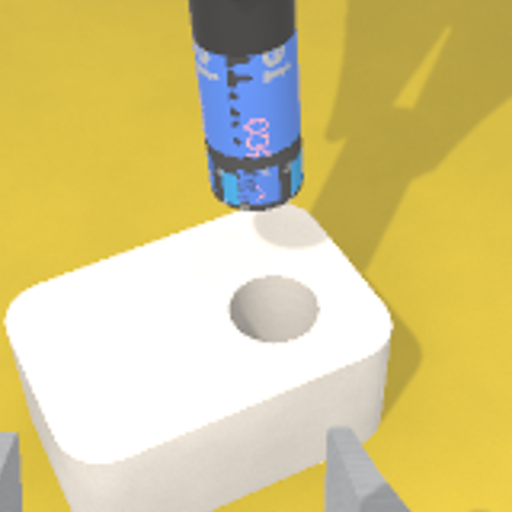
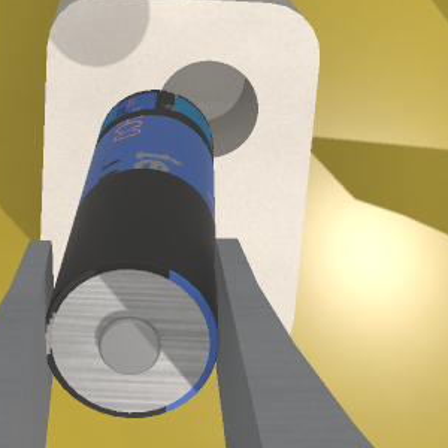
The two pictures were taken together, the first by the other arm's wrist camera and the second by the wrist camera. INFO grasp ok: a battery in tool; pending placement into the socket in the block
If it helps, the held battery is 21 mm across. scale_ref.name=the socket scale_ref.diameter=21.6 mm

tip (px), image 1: x=256, y=182
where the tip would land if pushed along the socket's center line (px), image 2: x=152, y=98
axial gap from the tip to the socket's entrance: 30.2 mm
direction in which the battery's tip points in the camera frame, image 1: [0.11, 0.73, 0.68]
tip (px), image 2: x=155, y=143
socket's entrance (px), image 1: x=274, y=308
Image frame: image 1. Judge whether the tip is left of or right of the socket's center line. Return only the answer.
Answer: left
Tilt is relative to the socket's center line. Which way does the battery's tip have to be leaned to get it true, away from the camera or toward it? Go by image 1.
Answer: Away
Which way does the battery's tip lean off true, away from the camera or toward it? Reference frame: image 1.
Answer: Toward
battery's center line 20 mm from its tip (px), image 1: x=250, y=109
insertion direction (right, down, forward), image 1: [0.06, 0.70, 0.72]
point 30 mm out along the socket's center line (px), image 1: x=273, y=217
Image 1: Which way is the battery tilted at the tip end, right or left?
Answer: Right
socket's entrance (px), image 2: x=207, y=110
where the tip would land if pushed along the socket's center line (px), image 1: x=258, y=273
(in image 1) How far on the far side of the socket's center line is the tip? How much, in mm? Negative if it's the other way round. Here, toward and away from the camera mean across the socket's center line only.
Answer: 11.4
